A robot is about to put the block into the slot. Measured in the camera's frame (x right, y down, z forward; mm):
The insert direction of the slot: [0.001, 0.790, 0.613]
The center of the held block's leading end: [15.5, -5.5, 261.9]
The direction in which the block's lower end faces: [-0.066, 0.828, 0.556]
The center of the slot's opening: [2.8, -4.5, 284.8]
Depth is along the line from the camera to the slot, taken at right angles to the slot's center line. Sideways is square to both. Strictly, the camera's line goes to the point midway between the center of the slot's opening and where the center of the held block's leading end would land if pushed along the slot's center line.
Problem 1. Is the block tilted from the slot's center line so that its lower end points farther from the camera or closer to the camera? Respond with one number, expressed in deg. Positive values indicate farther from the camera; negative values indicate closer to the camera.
-4

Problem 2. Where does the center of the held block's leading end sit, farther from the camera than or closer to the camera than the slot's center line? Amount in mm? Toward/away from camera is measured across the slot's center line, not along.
closer, 16.9 mm

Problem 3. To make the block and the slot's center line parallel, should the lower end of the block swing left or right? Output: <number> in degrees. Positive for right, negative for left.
4

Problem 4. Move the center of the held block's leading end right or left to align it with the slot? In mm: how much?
left, 13.4 mm
